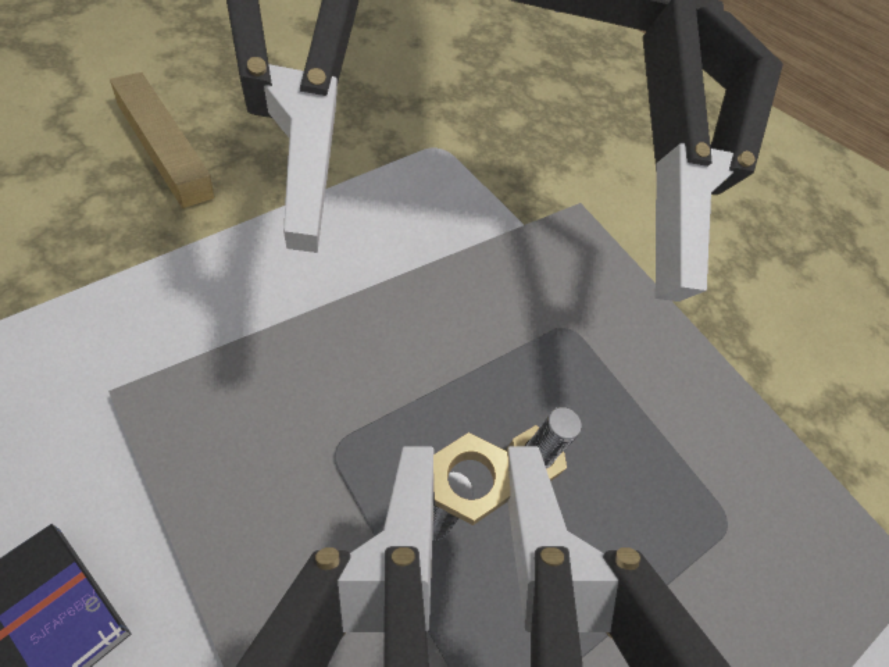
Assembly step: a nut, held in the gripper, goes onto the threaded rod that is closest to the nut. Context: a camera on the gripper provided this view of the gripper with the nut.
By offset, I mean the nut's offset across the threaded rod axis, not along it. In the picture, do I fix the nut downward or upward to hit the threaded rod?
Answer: Fix it upward in the picture.

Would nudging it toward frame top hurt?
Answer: No

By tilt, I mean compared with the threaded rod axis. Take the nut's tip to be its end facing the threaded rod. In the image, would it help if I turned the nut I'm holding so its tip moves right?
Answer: No

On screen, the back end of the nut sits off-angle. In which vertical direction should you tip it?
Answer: Up

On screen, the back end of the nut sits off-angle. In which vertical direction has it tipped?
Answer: Down

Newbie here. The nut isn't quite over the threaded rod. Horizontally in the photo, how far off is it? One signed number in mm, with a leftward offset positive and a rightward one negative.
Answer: -1 mm

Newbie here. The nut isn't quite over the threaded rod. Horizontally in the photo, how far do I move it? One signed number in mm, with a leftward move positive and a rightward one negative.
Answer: +1 mm

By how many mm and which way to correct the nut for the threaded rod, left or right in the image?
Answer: 1 mm left
